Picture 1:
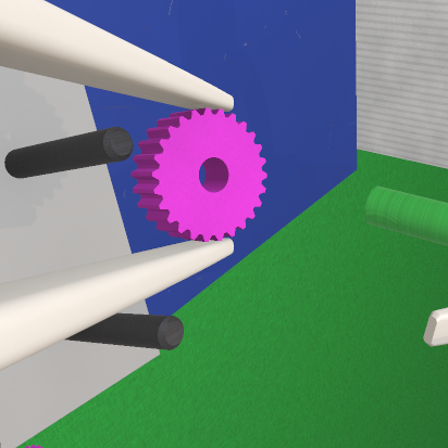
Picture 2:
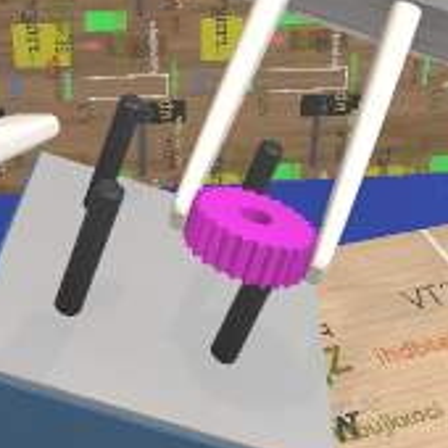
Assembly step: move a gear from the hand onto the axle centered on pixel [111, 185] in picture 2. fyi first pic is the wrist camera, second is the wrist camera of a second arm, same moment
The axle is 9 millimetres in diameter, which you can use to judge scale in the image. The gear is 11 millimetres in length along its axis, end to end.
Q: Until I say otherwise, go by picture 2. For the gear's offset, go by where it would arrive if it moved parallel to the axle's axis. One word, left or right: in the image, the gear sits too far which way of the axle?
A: right
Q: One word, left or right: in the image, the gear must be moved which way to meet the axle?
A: left
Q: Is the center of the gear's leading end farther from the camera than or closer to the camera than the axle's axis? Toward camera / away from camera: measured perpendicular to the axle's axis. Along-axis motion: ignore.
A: closer
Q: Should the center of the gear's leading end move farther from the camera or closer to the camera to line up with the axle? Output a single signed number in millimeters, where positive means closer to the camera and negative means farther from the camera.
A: -9.4
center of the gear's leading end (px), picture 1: (191,174)
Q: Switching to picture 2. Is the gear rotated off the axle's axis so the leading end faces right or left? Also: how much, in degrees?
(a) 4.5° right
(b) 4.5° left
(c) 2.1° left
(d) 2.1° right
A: a
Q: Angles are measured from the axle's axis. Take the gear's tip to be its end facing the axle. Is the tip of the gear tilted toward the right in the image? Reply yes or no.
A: yes
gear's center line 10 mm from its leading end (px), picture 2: (254,220)
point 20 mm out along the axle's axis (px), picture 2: (131,130)
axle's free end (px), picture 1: (174,333)
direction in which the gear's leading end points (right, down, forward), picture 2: [-0.29, 0.93, 0.22]
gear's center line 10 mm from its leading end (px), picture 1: (211,174)
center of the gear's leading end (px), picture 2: (243,252)
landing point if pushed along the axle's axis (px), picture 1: (181,176)
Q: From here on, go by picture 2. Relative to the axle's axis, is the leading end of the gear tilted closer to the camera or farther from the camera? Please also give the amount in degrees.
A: closer, 12.1°
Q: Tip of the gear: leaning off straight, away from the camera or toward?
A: Toward
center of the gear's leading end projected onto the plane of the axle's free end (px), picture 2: (238,263)
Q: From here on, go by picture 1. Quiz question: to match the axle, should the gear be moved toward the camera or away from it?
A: Toward it
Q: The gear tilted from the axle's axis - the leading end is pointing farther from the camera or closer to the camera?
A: farther
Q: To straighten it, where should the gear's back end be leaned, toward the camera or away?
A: It should be leaned away from the camera.
